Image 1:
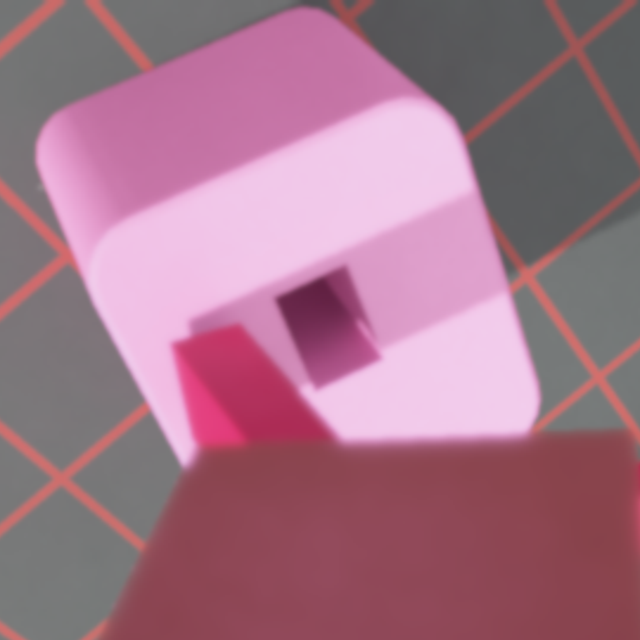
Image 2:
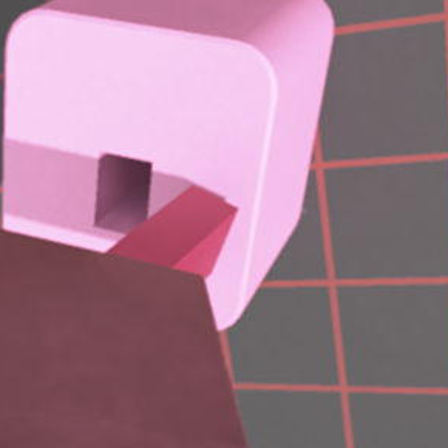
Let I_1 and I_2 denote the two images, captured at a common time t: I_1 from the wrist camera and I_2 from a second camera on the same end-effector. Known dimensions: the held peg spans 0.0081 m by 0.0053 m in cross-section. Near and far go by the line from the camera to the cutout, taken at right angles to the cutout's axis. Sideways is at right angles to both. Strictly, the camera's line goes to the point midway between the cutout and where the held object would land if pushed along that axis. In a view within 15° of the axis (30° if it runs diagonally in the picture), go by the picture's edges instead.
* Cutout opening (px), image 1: (330, 329)
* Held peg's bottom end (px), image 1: (214, 380)
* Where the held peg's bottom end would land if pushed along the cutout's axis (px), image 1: (209, 371)
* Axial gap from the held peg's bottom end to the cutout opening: 1 mm
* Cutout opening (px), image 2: (122, 195)
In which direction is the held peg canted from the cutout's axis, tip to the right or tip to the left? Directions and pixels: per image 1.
Left
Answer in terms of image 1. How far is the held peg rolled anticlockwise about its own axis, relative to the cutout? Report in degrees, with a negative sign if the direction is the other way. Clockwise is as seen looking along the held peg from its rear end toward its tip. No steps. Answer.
-13
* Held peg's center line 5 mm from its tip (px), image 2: (183, 246)
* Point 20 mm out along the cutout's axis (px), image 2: (41, 272)
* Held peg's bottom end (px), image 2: (203, 229)
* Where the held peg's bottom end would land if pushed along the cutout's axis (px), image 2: (207, 224)
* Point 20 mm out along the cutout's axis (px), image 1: (420, 456)
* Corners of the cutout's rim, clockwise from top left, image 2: (98, 150), (153, 161), (145, 239), (93, 227)
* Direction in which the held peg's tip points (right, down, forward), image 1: [-0.48, -0.52, 0.71]
